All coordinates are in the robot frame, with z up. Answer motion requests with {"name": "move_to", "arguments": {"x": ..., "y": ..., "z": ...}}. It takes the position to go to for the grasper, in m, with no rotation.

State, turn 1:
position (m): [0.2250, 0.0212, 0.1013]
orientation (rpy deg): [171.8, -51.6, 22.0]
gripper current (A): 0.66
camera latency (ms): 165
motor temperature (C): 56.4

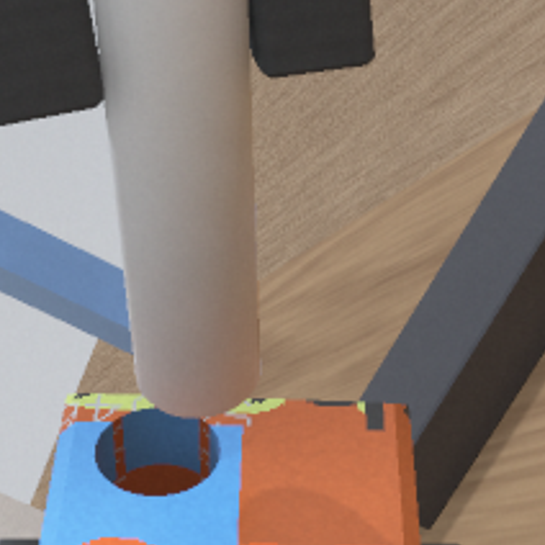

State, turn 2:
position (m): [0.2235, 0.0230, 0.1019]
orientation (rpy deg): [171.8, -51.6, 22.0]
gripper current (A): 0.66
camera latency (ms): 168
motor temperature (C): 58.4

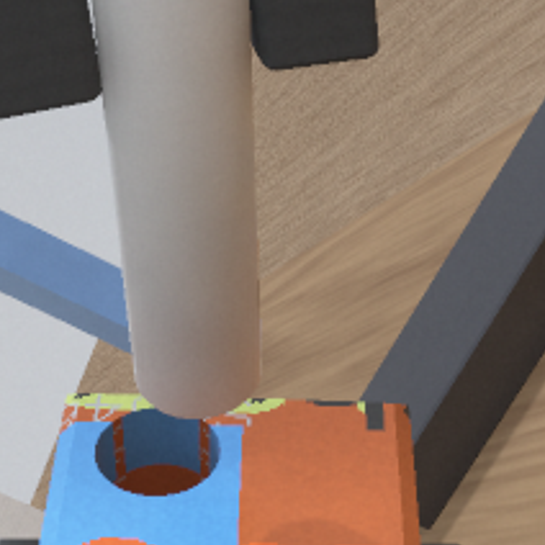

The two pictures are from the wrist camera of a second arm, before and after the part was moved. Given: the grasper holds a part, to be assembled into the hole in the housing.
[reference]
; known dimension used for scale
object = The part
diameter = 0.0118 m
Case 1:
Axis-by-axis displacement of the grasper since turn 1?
[-0.0015, 0.0018, 0.0006]
